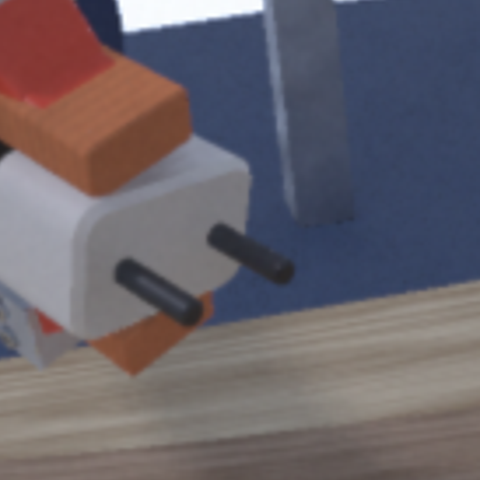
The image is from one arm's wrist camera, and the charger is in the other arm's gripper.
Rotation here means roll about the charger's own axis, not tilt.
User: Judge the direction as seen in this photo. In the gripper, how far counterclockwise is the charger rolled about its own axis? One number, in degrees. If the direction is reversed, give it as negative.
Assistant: -17
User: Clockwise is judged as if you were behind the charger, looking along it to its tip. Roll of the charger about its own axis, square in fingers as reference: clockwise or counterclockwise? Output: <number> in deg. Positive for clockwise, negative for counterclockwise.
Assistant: -17
